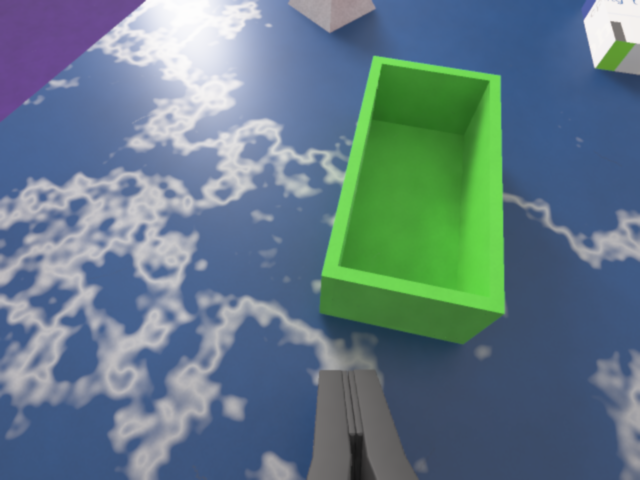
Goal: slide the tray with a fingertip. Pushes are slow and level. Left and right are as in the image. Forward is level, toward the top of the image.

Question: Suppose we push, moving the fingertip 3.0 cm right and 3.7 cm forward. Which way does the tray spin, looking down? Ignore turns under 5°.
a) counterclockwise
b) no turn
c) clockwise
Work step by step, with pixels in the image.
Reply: The push goes from [346, 403] to [433, 281].
In the image, it goes mostly up.
The center of mass is at [412, 193]. Projected to the push's height, it's at [414, 187].
The push's line passes right of the center of mass.
Pushing up, right of the center of mass, turns it counterclockwise.
Answer: a
